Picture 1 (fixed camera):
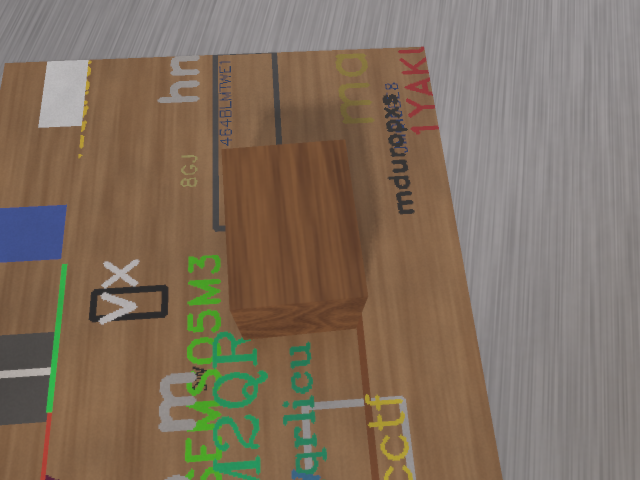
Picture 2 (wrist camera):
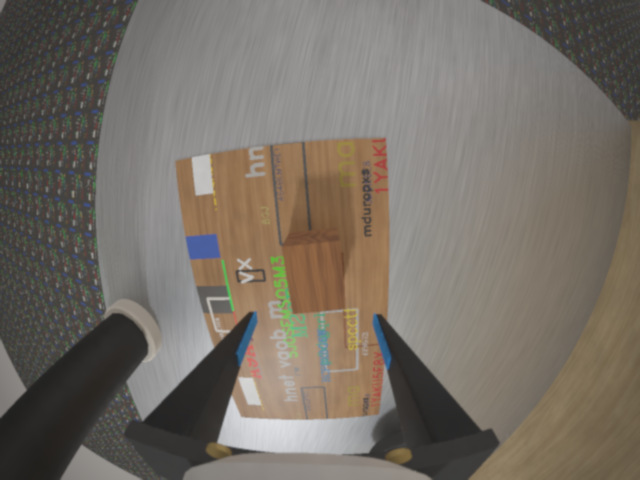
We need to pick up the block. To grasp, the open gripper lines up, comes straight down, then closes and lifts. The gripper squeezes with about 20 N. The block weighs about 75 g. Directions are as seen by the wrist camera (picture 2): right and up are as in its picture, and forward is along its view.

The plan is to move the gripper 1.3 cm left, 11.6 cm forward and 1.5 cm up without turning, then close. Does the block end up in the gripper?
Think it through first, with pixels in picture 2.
Open fingertips: (273, 263) and (333, 264)
Their height above the table: 1.6 cm
Way in: a finger hits the block at (336, 274).
Answer: No.
